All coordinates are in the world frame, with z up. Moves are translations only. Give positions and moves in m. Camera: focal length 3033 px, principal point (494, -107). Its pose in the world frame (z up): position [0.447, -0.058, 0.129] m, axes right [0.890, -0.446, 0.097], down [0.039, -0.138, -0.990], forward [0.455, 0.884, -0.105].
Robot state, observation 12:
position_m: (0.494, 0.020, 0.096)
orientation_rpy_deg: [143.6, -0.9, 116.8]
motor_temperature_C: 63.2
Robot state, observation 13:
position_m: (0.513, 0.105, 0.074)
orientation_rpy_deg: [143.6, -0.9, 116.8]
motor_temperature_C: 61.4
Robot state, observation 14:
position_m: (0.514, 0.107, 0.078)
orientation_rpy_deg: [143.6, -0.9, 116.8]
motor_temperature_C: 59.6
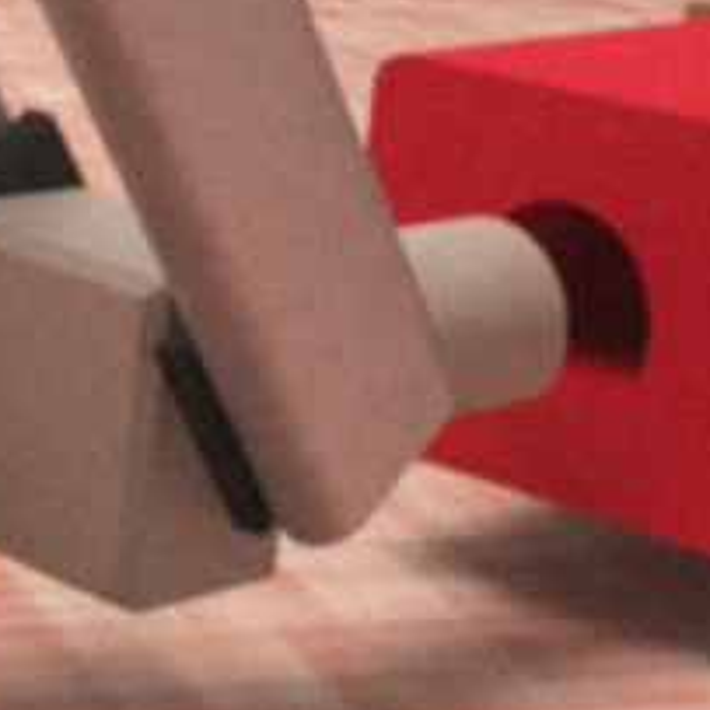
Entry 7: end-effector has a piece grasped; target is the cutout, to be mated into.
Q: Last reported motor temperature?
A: 59.6 C
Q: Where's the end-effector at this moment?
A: (0.514, 0.107, 0.078)
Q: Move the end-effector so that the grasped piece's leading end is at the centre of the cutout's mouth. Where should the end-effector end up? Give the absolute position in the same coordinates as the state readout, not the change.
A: (0.521, 0.110, 0.078)
